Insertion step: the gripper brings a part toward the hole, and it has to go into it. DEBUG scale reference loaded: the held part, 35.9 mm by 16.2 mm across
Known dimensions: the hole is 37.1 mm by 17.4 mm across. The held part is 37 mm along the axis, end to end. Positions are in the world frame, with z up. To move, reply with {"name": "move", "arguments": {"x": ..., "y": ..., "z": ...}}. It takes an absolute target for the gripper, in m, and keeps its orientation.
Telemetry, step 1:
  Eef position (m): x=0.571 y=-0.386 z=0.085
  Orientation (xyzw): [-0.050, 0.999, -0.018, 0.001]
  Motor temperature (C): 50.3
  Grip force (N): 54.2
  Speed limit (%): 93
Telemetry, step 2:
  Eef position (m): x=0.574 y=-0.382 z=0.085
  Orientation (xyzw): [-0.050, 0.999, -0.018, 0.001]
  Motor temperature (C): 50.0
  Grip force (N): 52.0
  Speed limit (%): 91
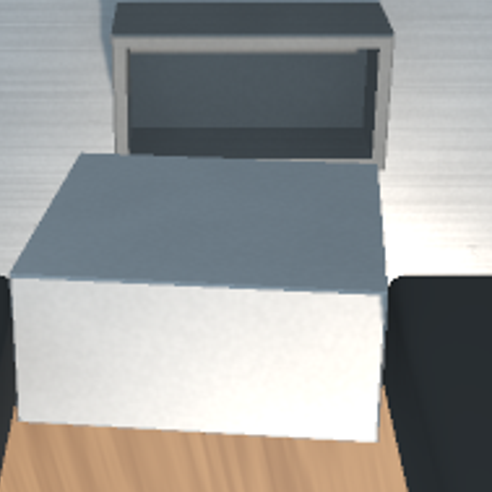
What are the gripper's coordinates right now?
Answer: x=0.574 y=-0.382 z=0.085
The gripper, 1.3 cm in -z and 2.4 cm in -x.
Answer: {"name": "move", "arguments": {"x": 0.550, "y": -0.382, "z": 0.072}}
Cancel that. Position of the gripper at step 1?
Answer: x=0.571 y=-0.386 z=0.085
